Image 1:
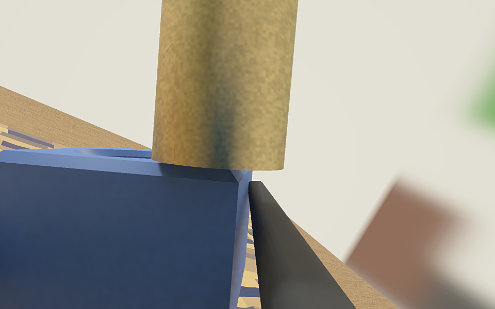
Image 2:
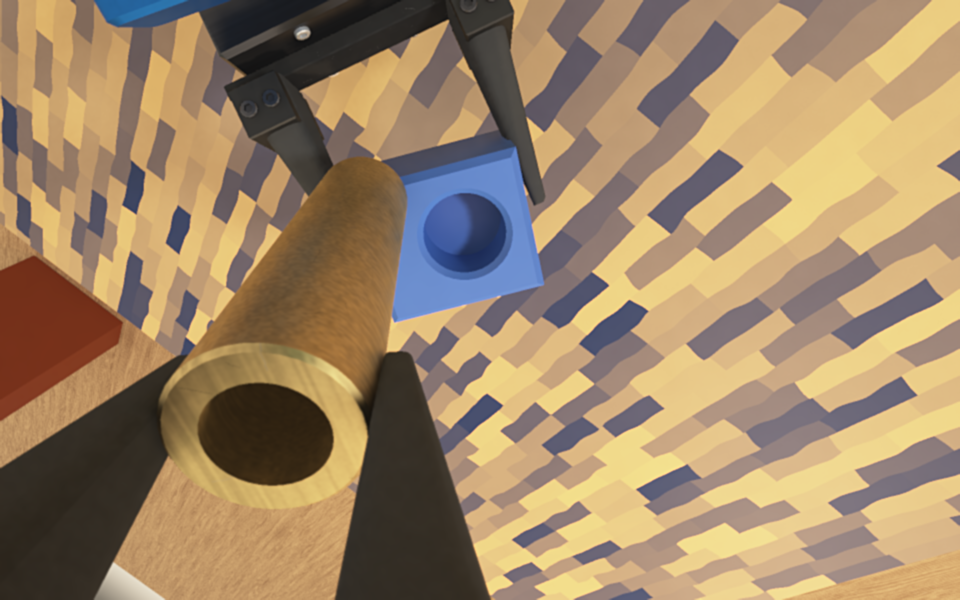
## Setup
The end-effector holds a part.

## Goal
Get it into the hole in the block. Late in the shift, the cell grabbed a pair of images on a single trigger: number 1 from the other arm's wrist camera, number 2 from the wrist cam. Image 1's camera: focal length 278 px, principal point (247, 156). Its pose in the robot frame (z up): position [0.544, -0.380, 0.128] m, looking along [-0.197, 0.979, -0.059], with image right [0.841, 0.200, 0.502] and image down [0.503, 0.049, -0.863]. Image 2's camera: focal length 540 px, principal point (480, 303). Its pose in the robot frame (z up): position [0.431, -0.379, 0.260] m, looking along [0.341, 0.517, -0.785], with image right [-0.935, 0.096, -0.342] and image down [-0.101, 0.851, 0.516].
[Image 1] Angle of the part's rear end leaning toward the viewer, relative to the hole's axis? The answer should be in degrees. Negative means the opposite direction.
-0.5

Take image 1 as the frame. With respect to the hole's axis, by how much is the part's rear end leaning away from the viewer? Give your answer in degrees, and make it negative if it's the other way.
0.5

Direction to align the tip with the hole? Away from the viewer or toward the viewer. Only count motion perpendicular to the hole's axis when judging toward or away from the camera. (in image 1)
away

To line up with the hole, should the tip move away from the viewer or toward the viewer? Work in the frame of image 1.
away

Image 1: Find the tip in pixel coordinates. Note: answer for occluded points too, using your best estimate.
(219, 162)

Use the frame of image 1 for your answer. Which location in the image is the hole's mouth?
(136, 153)

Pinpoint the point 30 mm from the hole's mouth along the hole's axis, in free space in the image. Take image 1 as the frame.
(142, 51)

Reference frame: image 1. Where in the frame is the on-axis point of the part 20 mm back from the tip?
(226, 69)

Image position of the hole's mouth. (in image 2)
(465, 235)

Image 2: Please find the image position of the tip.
(363, 200)

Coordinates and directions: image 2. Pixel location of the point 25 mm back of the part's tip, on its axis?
(353, 225)

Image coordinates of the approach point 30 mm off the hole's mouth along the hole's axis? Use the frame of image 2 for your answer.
(471, 269)

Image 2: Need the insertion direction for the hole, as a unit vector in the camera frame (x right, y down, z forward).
[-0.08, -0.44, 0.90]

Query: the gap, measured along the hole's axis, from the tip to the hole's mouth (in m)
0.0010

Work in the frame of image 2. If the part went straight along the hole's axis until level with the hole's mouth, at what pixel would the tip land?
(364, 199)

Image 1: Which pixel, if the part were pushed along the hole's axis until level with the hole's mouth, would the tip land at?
(218, 167)
